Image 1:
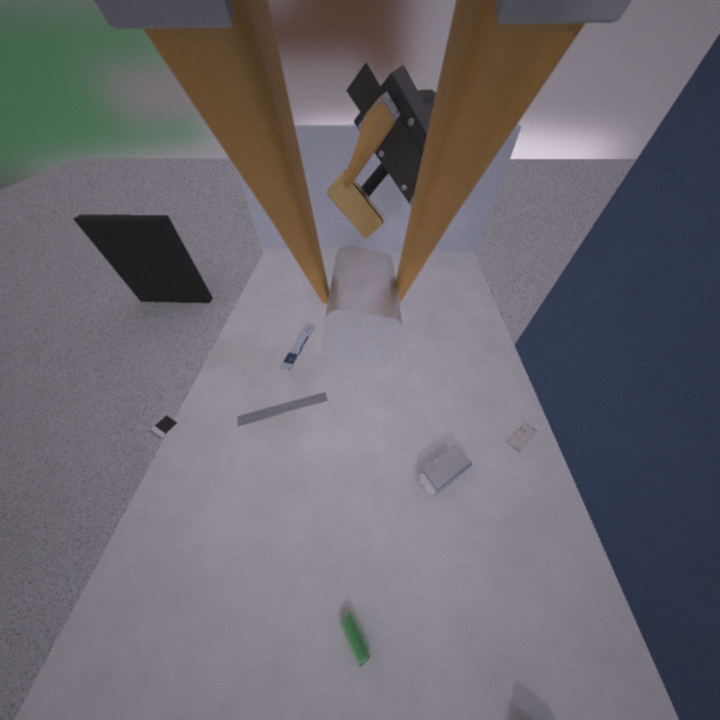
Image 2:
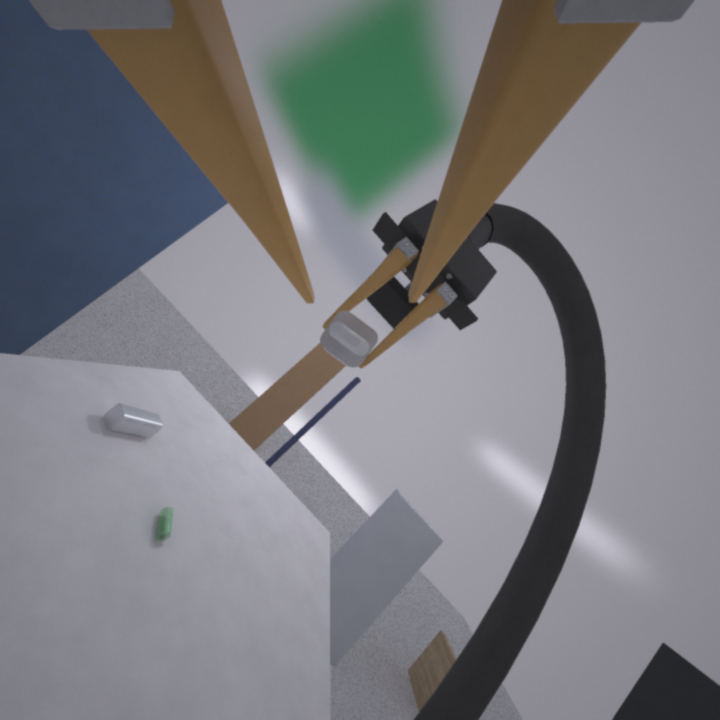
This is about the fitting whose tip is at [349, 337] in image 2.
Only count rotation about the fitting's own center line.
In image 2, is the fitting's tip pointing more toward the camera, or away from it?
Toward
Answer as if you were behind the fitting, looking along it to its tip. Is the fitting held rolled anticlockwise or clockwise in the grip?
Clockwise
